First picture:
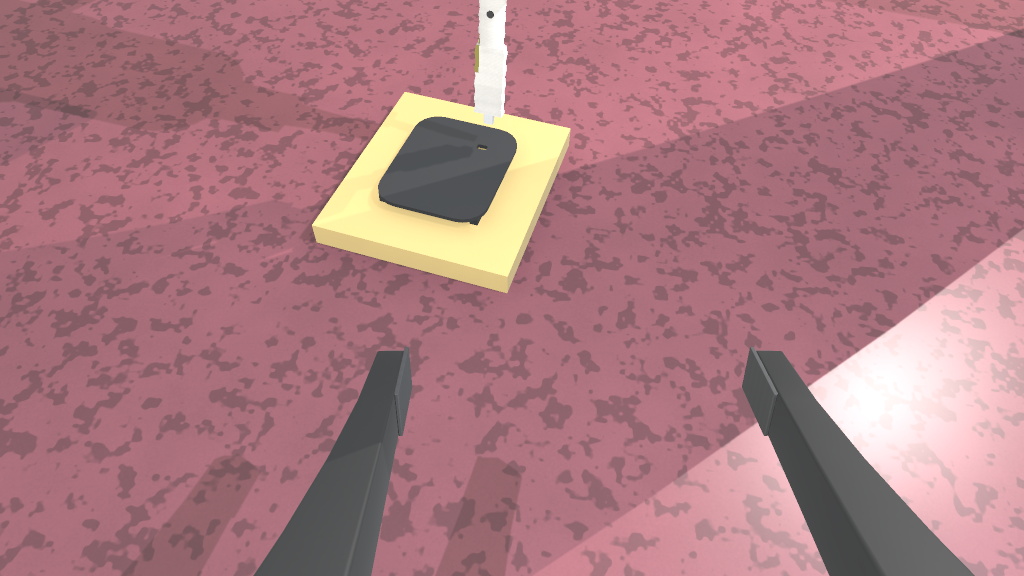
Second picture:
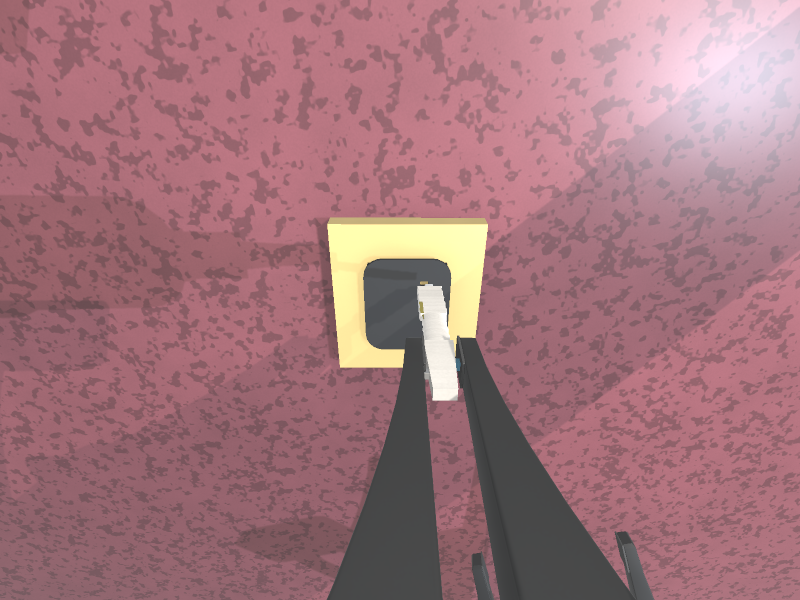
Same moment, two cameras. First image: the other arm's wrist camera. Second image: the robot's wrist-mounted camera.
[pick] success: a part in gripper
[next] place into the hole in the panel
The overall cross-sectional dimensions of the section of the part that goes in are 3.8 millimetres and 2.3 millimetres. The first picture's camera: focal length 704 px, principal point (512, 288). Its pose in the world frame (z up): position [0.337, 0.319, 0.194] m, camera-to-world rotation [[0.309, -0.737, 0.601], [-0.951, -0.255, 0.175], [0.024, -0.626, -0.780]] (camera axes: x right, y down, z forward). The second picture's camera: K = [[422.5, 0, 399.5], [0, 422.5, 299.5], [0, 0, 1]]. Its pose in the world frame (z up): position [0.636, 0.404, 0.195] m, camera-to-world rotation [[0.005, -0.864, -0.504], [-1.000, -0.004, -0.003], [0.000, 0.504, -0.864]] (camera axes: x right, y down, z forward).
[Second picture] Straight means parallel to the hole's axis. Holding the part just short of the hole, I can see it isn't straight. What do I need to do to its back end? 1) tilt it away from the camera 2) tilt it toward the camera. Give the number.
1
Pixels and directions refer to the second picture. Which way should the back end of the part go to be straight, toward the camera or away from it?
Away from the camera, by 6°.
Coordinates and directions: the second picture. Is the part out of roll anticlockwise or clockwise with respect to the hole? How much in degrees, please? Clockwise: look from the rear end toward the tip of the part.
Hard to tell from this view: probably between 19 deg clockwise and 15 deg anticlockwise. I'd look again from closer, or from another side.
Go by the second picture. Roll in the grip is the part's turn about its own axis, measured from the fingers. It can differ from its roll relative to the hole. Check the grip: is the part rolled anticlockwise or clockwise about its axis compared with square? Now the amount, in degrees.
Can't tell exactly from this view: somewhere between 13 deg clockwise and 21 deg anticlockwise. I'd look again from closer, or from another side.
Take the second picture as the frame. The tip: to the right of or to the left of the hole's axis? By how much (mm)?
2.0 mm right
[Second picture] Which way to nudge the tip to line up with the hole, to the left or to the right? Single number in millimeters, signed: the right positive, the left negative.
-2.0
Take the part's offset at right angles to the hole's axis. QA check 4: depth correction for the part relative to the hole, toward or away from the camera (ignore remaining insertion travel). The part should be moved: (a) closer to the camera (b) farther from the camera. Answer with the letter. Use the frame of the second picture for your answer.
b
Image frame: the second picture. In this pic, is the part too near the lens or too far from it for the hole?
Too near
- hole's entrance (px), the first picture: (482, 147)
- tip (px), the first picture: (488, 122)
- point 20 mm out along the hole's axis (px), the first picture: (481, 104)
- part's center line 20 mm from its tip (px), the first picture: (490, 74)
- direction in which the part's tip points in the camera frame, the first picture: [-0.05, 0.70, 0.72]
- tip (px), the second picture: (428, 286)
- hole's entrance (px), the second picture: (424, 283)
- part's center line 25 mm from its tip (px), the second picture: (432, 309)
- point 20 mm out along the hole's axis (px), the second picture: (426, 304)
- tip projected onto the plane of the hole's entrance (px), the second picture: (427, 276)
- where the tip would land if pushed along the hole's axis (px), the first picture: (488, 142)
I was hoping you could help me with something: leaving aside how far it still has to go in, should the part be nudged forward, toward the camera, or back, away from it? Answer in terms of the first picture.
forward
